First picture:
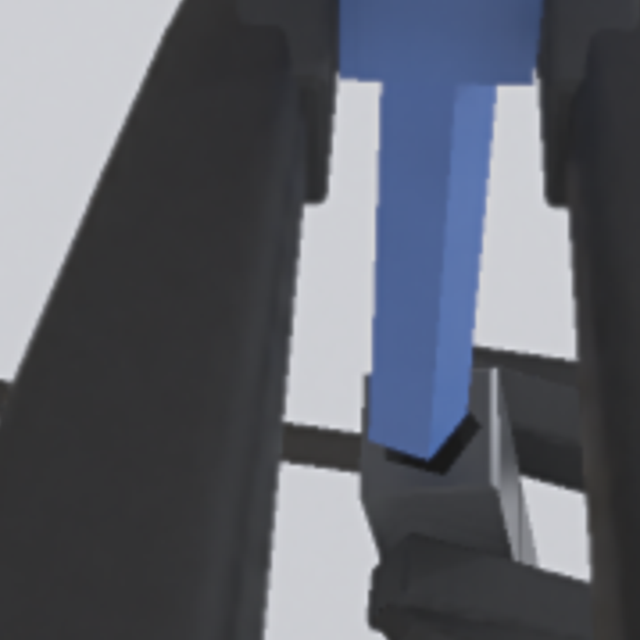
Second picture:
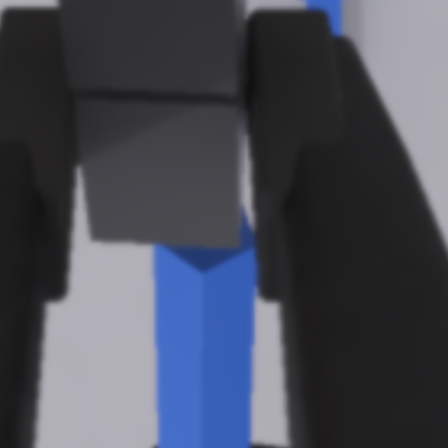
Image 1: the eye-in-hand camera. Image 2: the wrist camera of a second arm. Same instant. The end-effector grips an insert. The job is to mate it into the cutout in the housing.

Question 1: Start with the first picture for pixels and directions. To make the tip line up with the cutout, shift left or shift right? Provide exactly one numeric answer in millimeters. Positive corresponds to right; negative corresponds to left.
0.8
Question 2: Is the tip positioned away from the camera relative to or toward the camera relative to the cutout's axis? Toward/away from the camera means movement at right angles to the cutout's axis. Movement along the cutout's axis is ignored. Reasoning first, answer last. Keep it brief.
The first picture: tip at [413, 412], cutout at [428, 428]
The second picture: tip at [206, 229], cutout at [170, 180]
Let g be the gap along the axis, d the offset away from the first picture's camera, and s the offset to the right in the first picture
s ≈ -0.8 mm
In the first picture it looks 1.5 mm out along the axis: 0.46 g + 0.89 d = 1.5
In the second picture it looks 3.8 mm out along the axis: 0.49 g - 0.33 d + 0.81 s = 3.8
Solving: g = 7.6 mm, d = -2.2 mm
=> toward
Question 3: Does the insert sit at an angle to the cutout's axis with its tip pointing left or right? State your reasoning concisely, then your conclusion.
Tip at [413, 412]
50 mm back along its center line: [436, 26]
If it were straight, that would be at [310, 37]
The difference has a component of 124.3 px right
At about 16.33 px/mm, that's 124.3 / 16.33 = 7.6 mm
Its tail end leans asin(7.6 / 50) = 9° that way, so its tip points left
=> left
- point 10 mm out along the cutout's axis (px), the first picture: [412, 369]
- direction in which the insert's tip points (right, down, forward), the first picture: [-0.04, 0.66, 0.75]
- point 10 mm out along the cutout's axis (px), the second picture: [175, 244]
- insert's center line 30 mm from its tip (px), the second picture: [204, 440]
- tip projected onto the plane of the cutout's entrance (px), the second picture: [203, 178]
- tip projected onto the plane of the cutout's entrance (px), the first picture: [425, 457]
